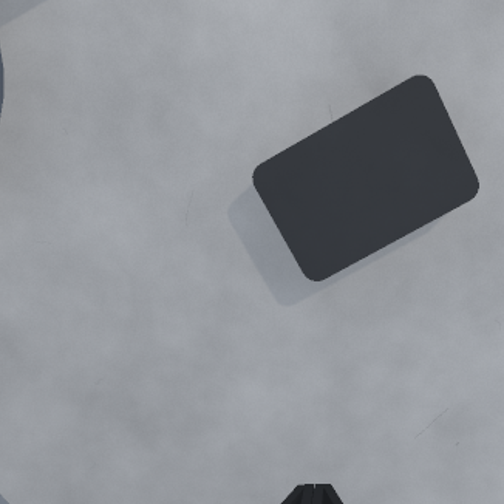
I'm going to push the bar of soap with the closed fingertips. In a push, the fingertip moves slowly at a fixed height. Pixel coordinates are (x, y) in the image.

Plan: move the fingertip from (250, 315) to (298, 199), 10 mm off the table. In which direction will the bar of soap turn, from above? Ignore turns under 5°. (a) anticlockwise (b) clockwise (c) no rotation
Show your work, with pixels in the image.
In the image, it goes mostly up.
The center of mass is at (365, 183).
The push's line passes left of the center of mass.
Pushing up, left of the center of mass, turns it clockwise.
Answer: b
